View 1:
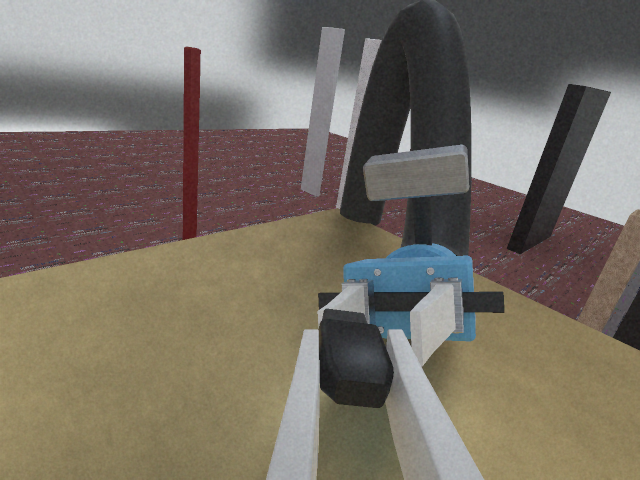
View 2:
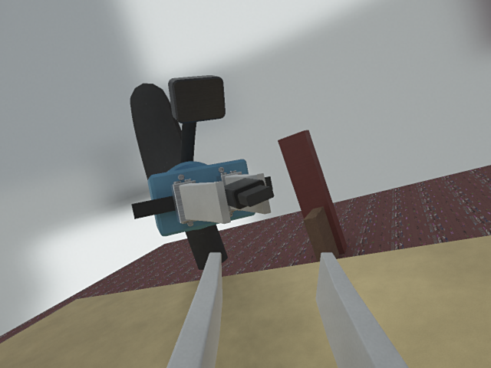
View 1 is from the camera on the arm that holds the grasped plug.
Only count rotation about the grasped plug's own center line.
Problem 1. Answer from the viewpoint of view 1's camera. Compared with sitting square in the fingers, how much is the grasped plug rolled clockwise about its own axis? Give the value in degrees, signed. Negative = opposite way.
+9

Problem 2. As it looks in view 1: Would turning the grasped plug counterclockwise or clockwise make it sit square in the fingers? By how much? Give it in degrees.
Counterclockwise, 9°

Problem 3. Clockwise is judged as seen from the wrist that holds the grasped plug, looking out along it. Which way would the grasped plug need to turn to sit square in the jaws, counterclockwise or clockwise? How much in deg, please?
Counterclockwise, 9°

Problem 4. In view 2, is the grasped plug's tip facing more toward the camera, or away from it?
Toward

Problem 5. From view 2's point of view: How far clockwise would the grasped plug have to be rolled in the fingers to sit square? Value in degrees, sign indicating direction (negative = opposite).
+9

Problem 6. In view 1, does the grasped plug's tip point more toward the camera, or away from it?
Away
